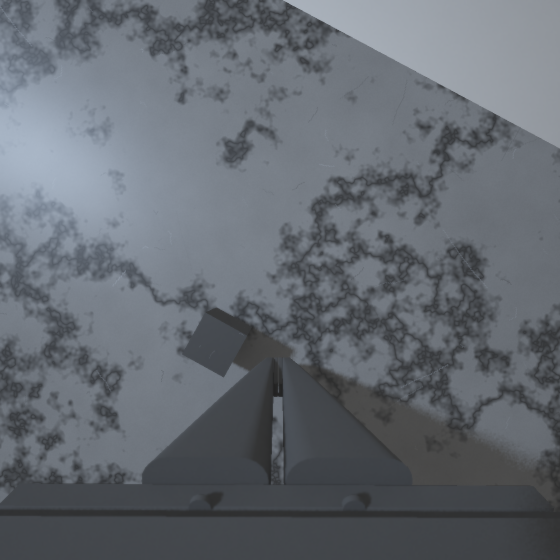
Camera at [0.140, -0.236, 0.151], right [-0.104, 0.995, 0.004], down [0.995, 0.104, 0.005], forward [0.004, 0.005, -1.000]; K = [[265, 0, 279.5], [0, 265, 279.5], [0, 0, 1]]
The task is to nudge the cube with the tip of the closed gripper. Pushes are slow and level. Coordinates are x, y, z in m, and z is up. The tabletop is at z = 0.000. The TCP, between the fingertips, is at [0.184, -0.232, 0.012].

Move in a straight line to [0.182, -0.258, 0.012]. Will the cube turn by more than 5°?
Yes.
